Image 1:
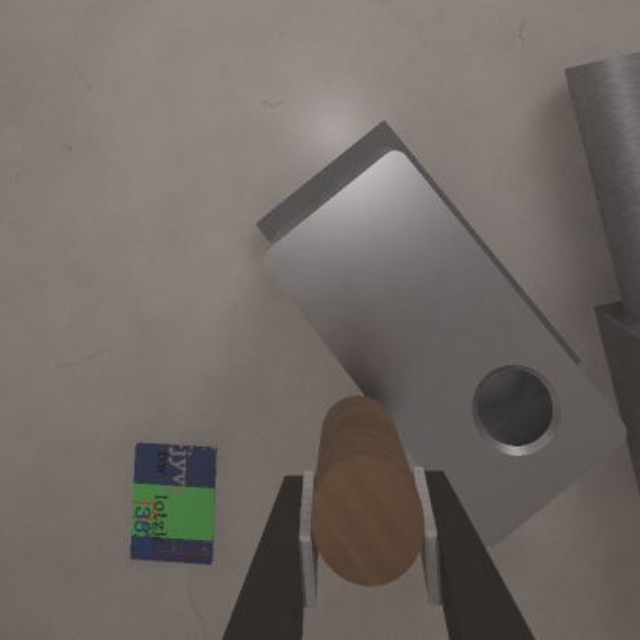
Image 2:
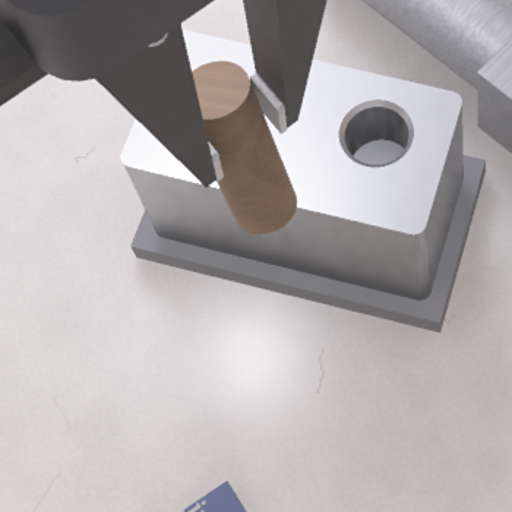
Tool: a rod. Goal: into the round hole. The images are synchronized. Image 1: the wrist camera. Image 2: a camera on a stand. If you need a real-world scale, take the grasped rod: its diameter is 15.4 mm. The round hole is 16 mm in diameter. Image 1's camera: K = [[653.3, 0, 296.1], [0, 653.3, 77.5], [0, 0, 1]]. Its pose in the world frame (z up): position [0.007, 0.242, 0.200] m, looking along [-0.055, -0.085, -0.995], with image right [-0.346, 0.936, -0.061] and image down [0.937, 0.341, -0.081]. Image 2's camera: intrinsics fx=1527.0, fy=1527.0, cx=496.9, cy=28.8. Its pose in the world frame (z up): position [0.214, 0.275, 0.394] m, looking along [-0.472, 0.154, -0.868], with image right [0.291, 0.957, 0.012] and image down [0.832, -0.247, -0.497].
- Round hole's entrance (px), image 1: (516, 409)
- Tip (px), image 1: (358, 436)
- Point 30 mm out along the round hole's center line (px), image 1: (565, 486)
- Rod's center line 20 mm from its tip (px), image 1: (361, 464)
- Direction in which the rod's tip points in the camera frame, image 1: [0.07, 0.28, 0.96]
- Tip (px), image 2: (265, 206)
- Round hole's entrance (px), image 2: (376, 133)
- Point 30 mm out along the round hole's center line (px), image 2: (368, 75)
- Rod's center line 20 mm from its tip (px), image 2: (244, 158)
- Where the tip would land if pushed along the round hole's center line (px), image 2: (268, 218)
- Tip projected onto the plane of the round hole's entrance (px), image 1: (357, 420)
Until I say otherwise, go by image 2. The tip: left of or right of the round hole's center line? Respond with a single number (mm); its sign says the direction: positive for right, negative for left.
-29.5
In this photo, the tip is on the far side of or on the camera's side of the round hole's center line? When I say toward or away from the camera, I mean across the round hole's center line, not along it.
Camera's side
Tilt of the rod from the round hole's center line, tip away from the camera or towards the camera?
Towards
